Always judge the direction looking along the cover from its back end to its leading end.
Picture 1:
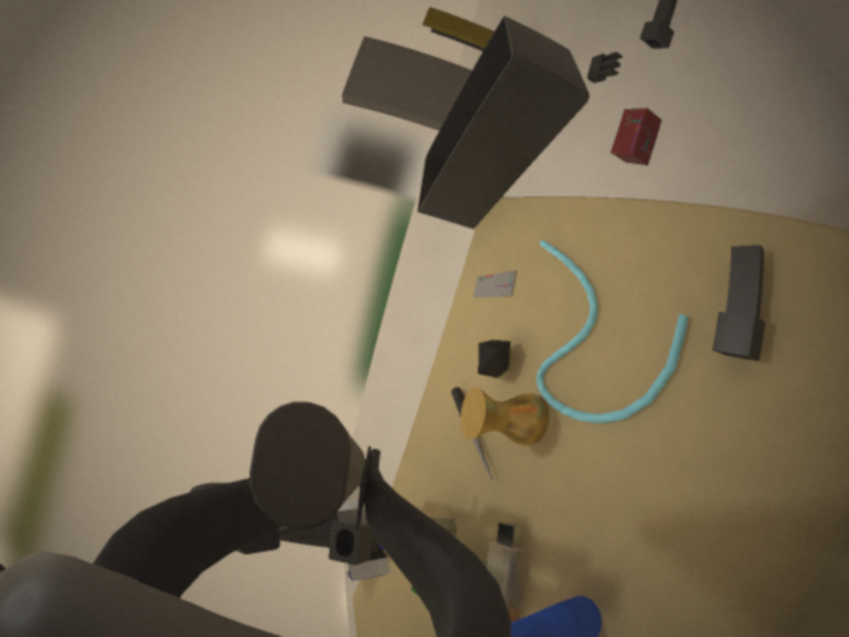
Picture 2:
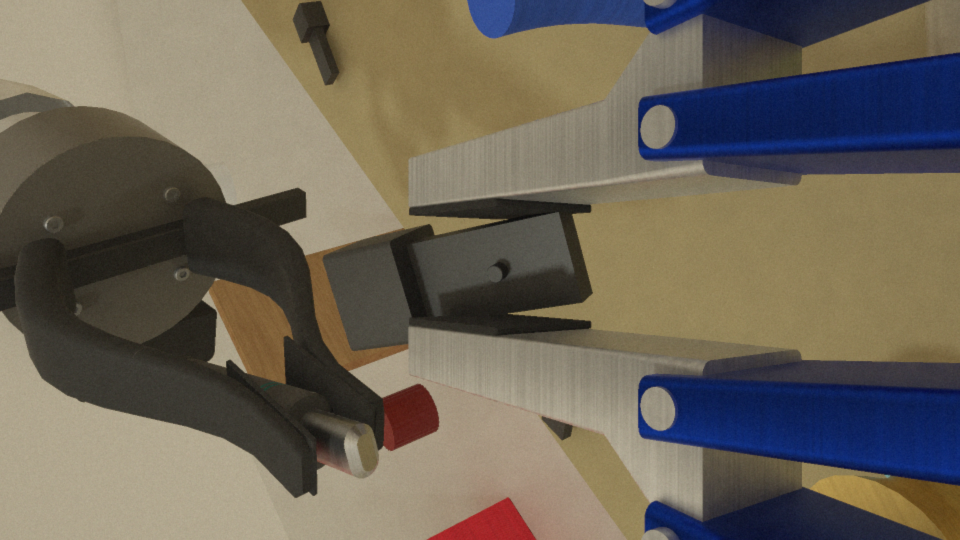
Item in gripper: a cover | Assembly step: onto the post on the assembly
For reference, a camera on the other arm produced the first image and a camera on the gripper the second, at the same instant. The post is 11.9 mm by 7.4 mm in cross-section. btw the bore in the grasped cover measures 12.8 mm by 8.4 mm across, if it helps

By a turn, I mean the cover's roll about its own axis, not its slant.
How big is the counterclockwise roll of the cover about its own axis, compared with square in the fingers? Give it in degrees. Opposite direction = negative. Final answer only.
16
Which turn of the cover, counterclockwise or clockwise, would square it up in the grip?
clockwise
